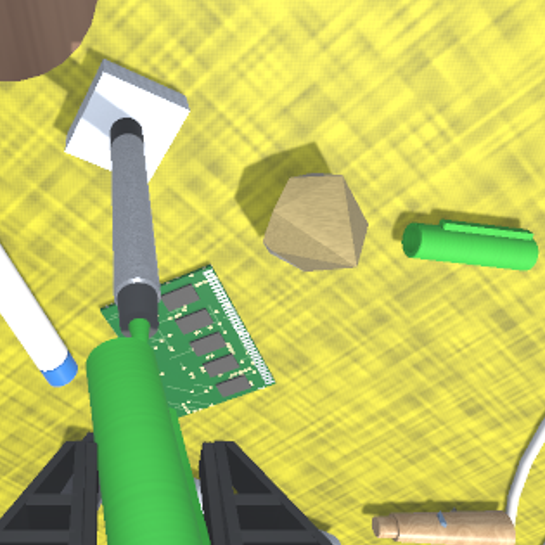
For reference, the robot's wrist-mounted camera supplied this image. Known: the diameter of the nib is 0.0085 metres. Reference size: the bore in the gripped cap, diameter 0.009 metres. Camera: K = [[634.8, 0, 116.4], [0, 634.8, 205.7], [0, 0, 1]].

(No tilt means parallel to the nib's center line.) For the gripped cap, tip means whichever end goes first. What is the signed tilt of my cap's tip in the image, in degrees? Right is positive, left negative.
-7°
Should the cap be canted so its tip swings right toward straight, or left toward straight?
Right
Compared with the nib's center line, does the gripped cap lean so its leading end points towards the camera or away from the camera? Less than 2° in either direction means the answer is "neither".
neither
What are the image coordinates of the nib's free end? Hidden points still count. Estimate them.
(140, 346)
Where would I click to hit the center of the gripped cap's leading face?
(120, 361)
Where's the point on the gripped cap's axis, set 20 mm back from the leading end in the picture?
(138, 457)
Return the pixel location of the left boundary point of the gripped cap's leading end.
(85, 366)
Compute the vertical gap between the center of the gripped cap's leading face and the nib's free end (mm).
4
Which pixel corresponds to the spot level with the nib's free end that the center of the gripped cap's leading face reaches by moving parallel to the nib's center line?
(120, 344)
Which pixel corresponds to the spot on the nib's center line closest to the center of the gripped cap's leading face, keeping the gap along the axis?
(141, 363)
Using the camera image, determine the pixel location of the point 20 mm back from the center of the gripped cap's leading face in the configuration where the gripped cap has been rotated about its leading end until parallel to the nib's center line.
(123, 457)
